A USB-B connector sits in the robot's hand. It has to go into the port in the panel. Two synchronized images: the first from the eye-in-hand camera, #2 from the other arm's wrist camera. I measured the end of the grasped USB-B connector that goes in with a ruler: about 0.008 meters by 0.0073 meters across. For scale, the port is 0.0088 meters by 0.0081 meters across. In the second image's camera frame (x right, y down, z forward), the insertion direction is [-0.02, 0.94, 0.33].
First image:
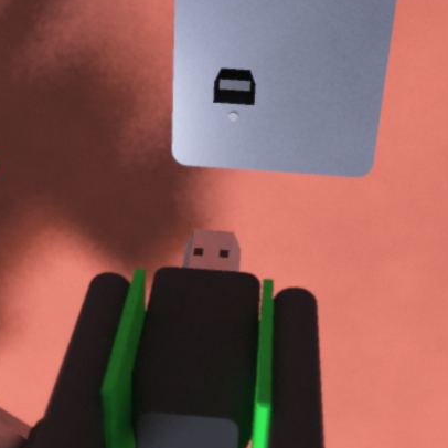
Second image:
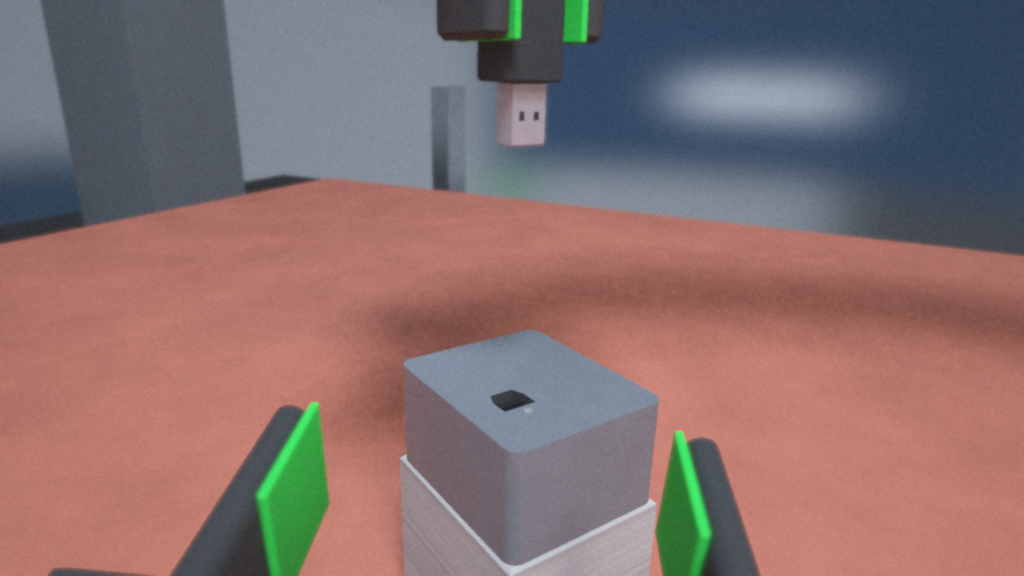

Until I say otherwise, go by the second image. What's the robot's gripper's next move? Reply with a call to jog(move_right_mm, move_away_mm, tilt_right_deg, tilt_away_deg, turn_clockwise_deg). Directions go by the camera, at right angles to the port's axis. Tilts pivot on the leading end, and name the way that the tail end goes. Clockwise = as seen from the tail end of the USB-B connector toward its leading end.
jog(-0.2, -0.1, 0, 0, 0)

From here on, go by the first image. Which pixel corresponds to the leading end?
(213, 250)

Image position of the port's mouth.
(234, 86)

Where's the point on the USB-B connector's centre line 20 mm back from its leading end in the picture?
(200, 344)

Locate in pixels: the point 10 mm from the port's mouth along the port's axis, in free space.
(231, 107)

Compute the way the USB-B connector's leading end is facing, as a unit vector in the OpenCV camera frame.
[0.07, -0.44, 0.89]

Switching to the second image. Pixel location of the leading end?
(517, 143)

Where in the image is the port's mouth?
(510, 399)

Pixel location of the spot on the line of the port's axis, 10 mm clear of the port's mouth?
(511, 360)

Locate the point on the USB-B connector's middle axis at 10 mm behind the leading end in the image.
(518, 92)

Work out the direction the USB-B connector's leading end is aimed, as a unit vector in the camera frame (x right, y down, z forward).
[-0.02, 0.94, 0.33]

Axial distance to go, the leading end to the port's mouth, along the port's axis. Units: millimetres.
58.6 mm

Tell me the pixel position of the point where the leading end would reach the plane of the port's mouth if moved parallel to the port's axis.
(511, 399)

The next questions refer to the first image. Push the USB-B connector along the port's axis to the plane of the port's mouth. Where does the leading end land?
(235, 86)
